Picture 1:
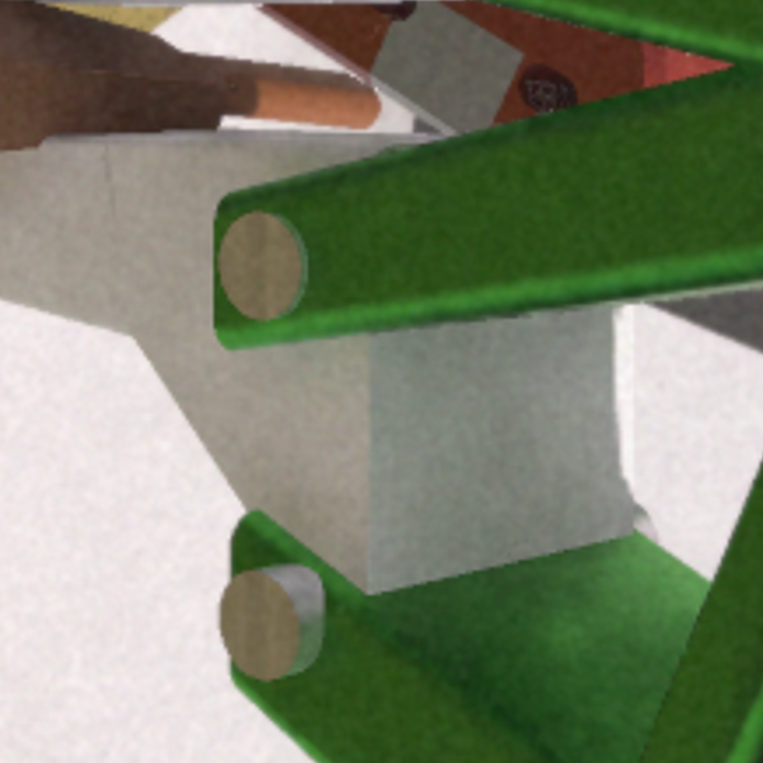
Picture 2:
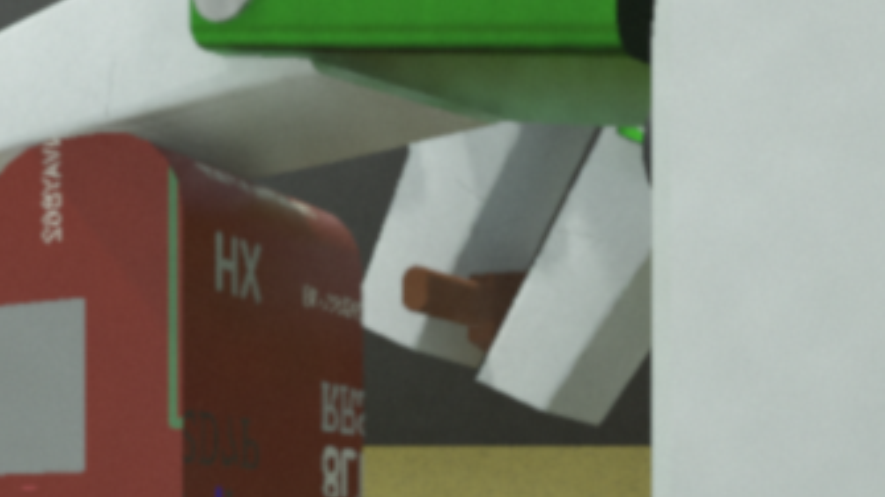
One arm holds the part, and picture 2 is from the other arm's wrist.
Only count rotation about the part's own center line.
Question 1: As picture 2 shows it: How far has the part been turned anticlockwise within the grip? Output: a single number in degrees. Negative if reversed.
26.6

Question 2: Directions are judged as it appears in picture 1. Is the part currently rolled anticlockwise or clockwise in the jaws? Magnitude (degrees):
Clockwise, 26.6°

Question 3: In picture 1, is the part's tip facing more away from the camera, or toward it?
Away

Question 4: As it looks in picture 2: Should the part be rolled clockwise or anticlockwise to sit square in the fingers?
Clockwise

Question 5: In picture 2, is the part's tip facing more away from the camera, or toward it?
Toward
